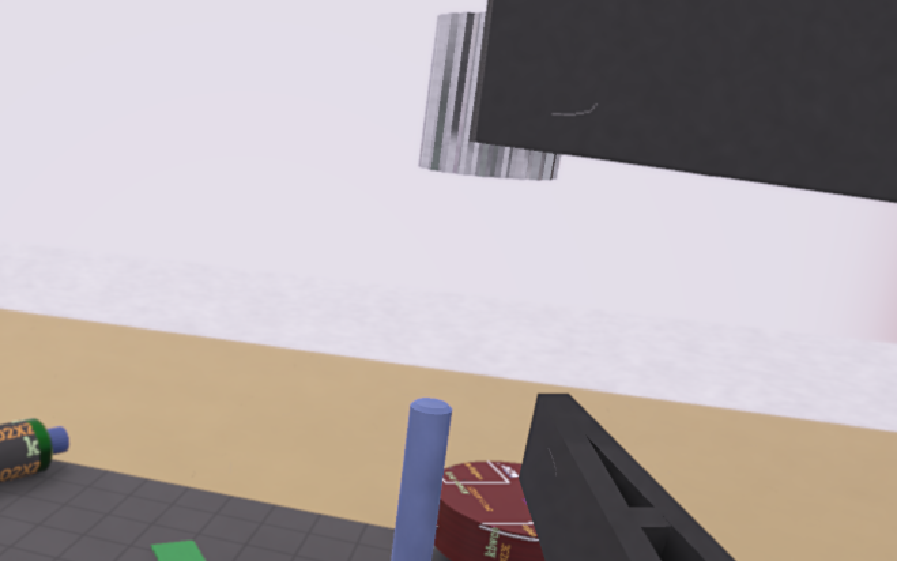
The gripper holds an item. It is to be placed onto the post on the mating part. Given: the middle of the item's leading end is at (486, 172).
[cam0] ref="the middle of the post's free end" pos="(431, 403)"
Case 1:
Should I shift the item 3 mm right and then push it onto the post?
No. That move goes the wrong way. Move the item 3 mm left. Then push it straight on.
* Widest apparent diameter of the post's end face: 33 px
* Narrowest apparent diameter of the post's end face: 10 px
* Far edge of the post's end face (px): (432, 398)
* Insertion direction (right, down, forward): [-0.06, 0.95, 0.30]
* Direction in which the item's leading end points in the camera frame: [-0.07, 0.95, 0.32]
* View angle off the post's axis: 72°
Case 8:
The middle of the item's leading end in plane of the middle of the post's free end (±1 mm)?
No
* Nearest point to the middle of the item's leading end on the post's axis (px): (462, 170)
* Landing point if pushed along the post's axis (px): (454, 405)
